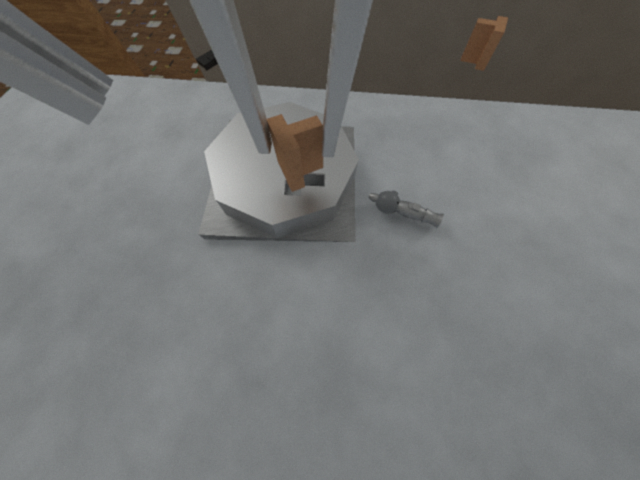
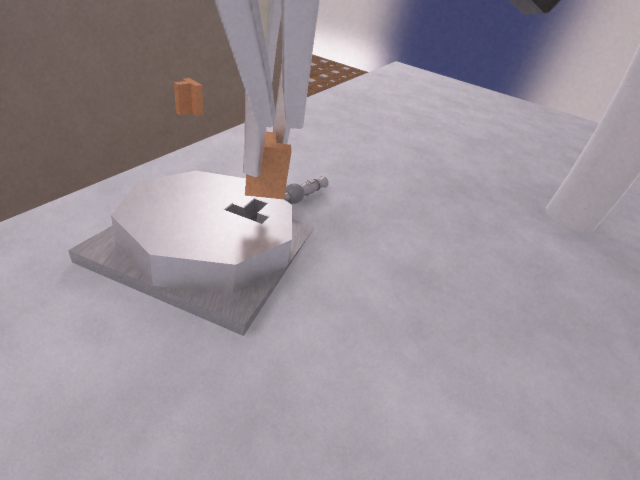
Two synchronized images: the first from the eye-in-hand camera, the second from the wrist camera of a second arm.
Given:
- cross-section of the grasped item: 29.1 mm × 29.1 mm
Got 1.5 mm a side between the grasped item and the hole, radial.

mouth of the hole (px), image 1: (305, 178)
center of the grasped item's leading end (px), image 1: (303, 170)
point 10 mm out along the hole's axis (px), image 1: (304, 171)
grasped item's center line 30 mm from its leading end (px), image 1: (299, 139)
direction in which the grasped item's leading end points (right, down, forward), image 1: [0.00, 0.40, 0.91]
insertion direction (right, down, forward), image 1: [-0.03, 0.40, 0.92]
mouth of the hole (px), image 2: (252, 207)
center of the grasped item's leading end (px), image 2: (264, 187)
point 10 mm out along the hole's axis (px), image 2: (253, 197)
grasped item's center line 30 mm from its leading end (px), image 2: (268, 151)
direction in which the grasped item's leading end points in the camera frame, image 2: [-0.20, 0.79, 0.58]
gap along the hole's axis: 21 mm
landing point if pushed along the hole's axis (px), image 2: (261, 211)
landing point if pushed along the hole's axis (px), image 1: (304, 186)
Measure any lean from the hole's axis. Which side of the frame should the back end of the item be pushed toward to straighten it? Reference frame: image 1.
Right
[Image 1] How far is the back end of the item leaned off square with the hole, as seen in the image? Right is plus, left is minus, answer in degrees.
-2°
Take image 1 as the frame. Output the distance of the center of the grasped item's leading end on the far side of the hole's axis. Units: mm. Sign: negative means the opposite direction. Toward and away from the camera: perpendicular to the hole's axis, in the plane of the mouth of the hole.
-8
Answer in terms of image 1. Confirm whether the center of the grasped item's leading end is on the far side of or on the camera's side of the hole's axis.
camera's side
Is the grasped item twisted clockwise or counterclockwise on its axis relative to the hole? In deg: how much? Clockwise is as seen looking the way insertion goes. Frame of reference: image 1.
counterclockwise, 27°
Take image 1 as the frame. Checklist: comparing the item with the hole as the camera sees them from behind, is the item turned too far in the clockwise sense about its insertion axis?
No
